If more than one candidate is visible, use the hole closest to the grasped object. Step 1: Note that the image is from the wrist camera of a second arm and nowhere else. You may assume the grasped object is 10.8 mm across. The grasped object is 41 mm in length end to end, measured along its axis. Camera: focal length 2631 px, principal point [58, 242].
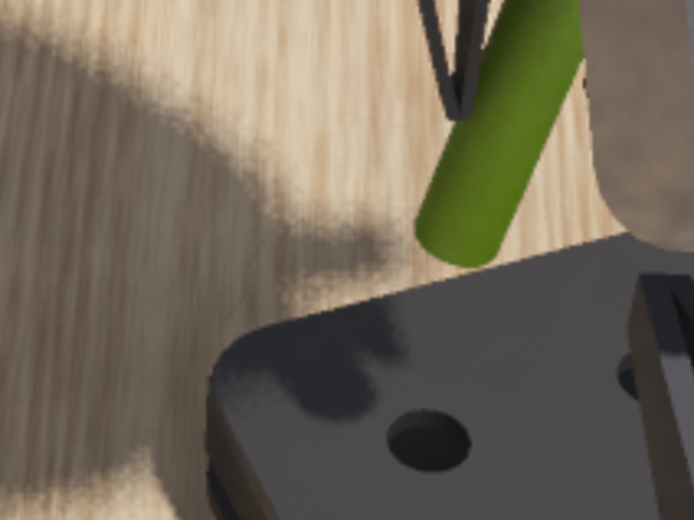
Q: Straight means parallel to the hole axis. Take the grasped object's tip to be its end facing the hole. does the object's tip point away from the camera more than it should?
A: no

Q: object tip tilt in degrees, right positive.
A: -11

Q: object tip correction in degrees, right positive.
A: 11

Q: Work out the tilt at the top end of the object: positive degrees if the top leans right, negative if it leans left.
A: +11°
